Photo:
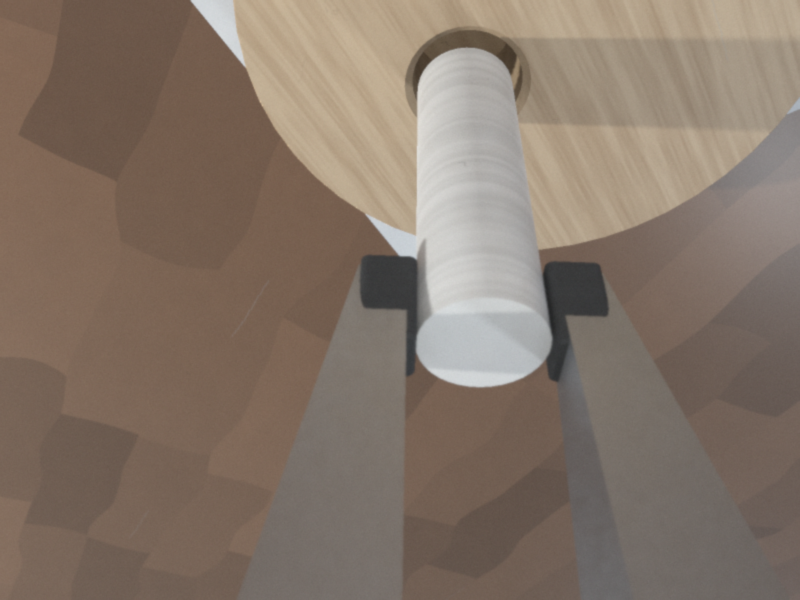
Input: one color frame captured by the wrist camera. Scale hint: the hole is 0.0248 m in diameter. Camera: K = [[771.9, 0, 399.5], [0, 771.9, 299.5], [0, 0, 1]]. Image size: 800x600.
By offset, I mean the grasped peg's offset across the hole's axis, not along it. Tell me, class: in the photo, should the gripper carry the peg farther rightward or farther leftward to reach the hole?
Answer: It should carry it farther rightward.
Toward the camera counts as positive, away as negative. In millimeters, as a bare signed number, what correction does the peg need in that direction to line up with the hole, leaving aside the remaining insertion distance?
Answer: -1.2
